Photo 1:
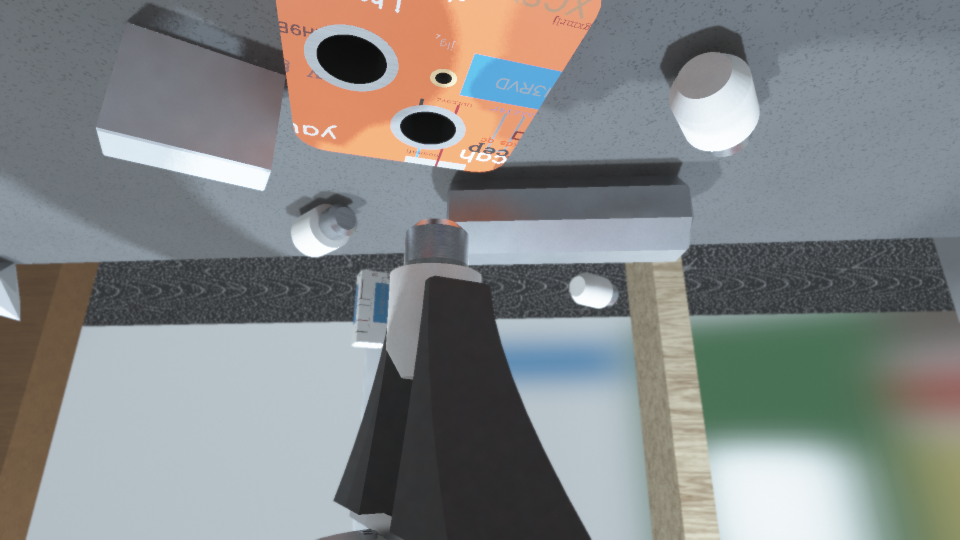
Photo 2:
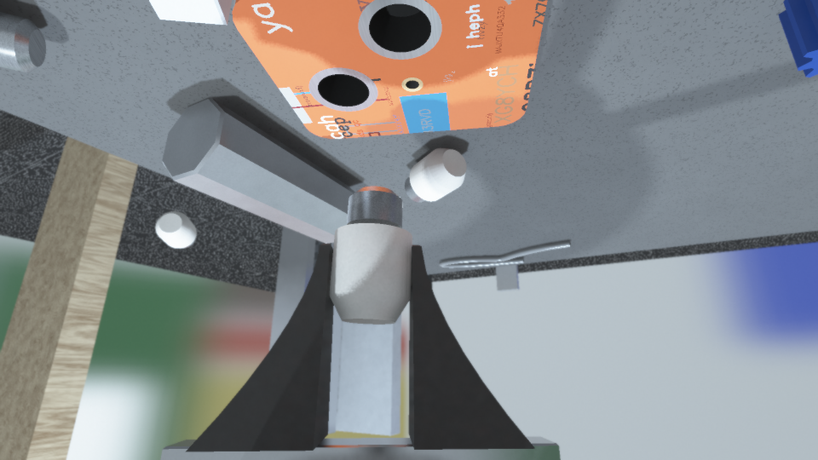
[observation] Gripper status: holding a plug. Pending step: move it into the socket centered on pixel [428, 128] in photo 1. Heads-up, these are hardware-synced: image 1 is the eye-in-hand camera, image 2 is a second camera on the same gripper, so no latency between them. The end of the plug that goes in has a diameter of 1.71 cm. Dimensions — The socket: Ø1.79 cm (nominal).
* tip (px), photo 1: (437, 227)
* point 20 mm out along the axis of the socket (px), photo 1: (425, 184)
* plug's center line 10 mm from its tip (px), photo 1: (436, 262)
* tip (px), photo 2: (376, 193)
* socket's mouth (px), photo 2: (343, 91)
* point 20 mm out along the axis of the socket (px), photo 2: (340, 141)
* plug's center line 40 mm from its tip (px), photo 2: (368, 321)
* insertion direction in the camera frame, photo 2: [0.01, -0.95, 0.32]
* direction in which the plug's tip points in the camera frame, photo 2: [0.03, -0.95, 0.31]
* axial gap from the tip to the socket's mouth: 39.2 mm
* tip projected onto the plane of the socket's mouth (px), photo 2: (380, 91)
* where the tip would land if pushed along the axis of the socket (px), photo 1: (441, 105)
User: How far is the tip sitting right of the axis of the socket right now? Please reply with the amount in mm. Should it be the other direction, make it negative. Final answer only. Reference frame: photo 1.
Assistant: 3.8
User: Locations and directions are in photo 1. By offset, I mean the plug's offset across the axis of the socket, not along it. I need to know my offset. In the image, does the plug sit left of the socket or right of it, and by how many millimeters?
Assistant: Right of it, 3.8 mm
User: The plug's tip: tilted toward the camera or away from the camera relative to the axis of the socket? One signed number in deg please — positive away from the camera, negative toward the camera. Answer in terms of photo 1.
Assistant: -2
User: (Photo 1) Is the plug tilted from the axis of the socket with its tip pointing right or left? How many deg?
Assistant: 0 degrees
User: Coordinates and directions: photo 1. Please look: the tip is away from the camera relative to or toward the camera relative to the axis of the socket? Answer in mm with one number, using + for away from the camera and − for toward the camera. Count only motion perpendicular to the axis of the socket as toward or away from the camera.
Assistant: -12.1
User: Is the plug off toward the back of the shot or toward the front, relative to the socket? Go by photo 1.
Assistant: Toward the front
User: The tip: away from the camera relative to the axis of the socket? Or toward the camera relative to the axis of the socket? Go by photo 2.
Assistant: toward
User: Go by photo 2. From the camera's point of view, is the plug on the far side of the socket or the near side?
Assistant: The near side
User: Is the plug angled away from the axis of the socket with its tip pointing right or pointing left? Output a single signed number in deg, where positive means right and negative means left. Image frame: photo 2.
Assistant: 1
